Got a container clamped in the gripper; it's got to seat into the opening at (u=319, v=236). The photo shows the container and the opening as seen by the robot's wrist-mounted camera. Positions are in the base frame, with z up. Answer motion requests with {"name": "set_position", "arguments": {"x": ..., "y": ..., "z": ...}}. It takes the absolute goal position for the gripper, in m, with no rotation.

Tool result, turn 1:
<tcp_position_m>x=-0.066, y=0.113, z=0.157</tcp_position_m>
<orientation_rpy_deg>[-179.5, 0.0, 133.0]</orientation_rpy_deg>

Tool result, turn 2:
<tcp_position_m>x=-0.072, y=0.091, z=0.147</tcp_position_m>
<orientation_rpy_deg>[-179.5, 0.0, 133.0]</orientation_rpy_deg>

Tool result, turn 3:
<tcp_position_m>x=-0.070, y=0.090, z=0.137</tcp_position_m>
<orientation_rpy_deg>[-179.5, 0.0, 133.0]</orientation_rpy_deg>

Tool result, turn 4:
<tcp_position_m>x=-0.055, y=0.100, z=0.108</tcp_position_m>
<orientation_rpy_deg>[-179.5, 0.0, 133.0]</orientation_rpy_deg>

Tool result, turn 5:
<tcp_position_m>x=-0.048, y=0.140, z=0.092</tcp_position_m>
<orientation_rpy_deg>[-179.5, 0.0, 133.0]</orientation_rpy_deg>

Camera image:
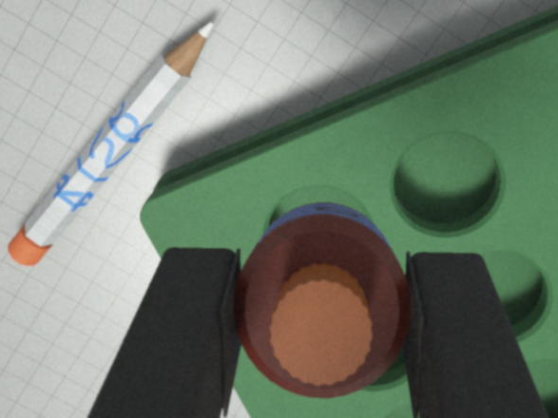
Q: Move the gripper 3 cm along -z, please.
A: {"name": "set_position", "arguments": {"x": -0.048, "y": 0.140, "z": 0.062}}

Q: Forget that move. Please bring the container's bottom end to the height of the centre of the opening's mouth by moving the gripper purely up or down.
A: {"name": "set_position", "arguments": {"x": -0.048, "y": 0.140, "z": 0.035}}

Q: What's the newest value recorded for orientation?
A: [-179.5, 0.0, 133.0]
